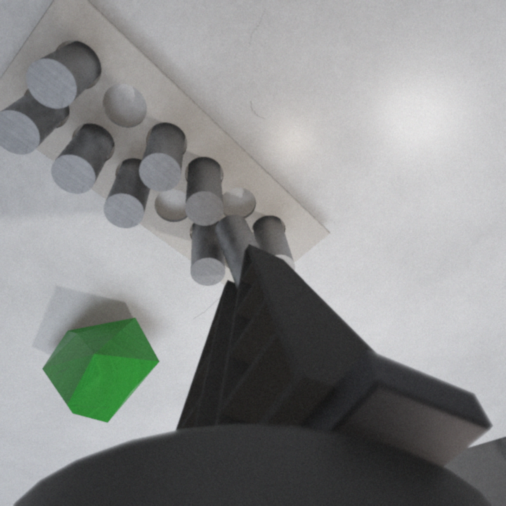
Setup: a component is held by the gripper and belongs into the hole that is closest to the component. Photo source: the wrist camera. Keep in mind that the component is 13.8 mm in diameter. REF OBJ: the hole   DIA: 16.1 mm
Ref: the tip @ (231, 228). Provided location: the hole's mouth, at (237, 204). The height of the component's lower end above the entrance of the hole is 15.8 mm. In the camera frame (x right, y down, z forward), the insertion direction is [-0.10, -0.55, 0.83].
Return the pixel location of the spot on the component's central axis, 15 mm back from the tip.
(241, 250)
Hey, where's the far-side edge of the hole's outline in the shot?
(239, 219)
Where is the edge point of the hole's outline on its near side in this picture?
(235, 187)
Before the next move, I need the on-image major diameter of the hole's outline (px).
36 px
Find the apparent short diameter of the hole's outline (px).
32 px
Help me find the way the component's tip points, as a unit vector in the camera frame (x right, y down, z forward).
[-0.30, -0.62, 0.72]
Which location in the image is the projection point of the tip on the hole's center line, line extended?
(240, 221)
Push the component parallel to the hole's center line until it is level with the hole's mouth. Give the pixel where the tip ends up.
(229, 210)
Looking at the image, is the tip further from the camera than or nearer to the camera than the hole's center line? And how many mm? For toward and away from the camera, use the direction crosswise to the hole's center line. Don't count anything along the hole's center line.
Further, 2.7 mm
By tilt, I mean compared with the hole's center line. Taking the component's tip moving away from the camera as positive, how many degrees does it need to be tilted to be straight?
8°
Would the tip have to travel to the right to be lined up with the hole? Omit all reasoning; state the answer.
Yes
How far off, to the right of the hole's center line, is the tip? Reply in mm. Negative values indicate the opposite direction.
-4.2
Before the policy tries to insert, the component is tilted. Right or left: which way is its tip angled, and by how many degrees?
Left, 11 degrees
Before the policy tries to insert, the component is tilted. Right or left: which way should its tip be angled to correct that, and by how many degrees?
Right, 11 degrees
